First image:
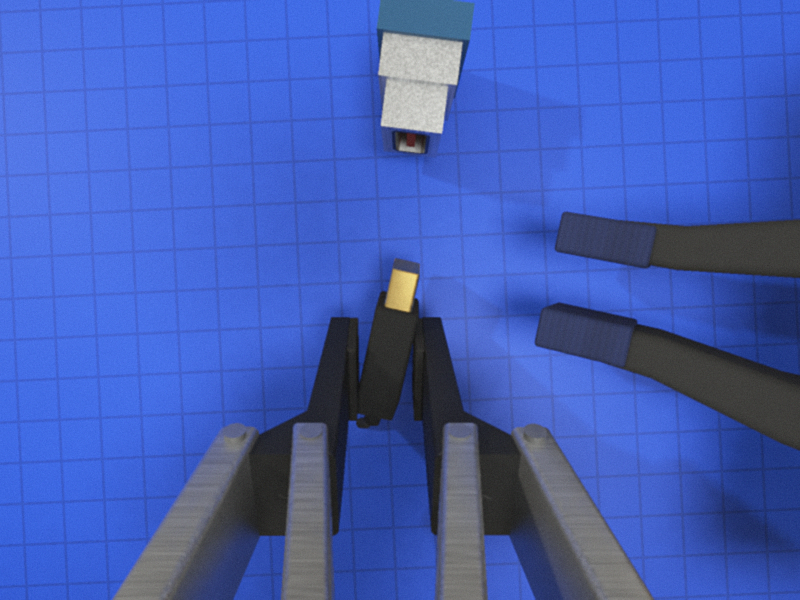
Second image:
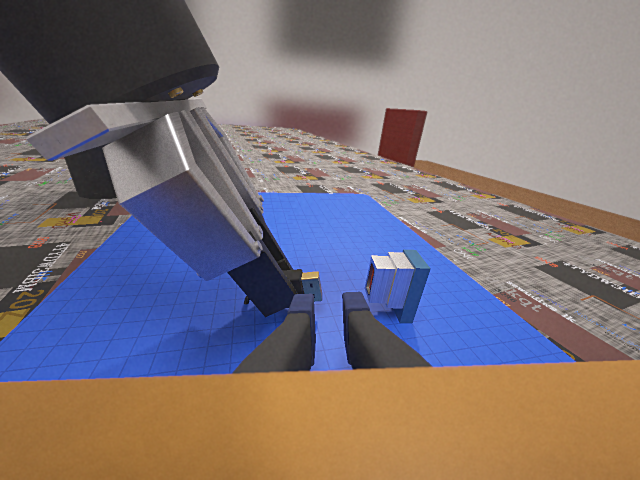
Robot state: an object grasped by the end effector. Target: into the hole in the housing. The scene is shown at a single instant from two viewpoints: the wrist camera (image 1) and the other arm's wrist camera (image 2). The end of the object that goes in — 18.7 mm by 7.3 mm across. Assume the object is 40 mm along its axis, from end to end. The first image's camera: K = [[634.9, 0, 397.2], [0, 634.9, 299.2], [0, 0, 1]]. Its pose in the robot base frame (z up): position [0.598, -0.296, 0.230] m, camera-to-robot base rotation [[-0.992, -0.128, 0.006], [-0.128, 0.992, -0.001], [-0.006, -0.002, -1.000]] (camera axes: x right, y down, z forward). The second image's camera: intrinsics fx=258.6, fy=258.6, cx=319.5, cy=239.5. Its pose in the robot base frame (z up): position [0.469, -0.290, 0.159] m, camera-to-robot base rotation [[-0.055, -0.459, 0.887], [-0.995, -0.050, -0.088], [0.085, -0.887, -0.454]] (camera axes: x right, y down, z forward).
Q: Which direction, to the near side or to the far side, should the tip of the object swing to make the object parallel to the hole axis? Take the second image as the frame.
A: Far side
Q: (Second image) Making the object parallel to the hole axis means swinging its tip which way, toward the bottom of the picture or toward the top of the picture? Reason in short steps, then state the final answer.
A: Tip at [320, 286]
10 mm back along its center line: [304, 287]
If it were straight, that would be at [304, 285]
The difference has a component of 2.0 px toward the bottom of the picture
At about 1.64 px/mm, that's 2.0 / 1.64 = 1.2 mm
Its rear end leans asin(1.2 / 10) = 7° that way, so its tip points toward the top of the picture
Answer: Down
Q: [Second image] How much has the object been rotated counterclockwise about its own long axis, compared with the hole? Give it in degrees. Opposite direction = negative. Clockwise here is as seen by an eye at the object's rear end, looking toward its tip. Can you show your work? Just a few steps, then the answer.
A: Across its tip, its midline runs from [318, 274] to [322, 297]
Matched to the hole, that would run from [318, 273] to [322, 297]
So it's rolled about 1° clockwise
Answer: -1
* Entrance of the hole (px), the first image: [410, 143]
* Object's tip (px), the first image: [406, 265]
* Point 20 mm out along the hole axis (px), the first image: [400, 219]
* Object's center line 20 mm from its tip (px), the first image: [391, 336]
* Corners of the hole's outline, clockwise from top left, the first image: [395, 131], [427, 135], [424, 153], [395, 149]
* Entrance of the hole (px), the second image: [370, 279]
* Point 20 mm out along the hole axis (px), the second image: [339, 277]
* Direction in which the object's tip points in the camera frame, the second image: [0.99, -0.11, -0.09]
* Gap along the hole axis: 31.5 mm
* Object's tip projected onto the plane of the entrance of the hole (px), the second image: [370, 287]
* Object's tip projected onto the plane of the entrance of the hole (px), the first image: [422, 148]
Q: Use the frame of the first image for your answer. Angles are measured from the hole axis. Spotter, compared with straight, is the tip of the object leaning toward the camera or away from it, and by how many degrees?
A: Toward the camera, 13°
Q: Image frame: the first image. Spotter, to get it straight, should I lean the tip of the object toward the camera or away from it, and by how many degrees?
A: Away from the camera, 13°
